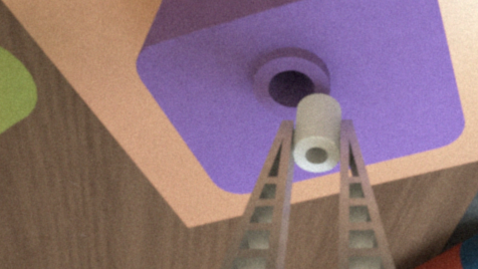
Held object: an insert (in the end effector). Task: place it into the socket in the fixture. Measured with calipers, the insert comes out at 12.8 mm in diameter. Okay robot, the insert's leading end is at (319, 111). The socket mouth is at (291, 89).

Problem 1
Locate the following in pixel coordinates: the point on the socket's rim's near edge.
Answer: (292, 70)
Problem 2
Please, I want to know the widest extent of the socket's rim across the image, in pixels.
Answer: 47
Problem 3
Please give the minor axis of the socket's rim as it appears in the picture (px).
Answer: 37
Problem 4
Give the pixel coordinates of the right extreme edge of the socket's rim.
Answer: (315, 90)
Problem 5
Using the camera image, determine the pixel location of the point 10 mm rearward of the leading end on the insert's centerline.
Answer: (317, 134)
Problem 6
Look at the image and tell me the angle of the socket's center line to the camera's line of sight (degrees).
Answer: 37
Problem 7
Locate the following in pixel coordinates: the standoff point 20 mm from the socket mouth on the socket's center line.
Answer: (288, 135)
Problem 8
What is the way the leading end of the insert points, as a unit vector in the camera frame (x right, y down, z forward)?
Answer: [-0.01, -0.67, 0.75]
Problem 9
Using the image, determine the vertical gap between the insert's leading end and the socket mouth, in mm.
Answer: 6.1
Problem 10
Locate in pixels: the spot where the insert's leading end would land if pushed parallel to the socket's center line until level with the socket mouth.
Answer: (319, 98)
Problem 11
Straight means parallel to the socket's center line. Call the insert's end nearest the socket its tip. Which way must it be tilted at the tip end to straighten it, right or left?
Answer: left
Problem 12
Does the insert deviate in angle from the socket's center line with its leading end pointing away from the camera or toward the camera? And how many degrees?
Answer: 1° away
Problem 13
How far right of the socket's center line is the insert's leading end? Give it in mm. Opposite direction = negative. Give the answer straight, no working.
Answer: +8.3
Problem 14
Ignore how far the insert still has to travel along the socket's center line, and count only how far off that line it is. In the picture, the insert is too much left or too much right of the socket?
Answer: Too much right
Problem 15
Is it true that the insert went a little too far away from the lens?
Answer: Yes
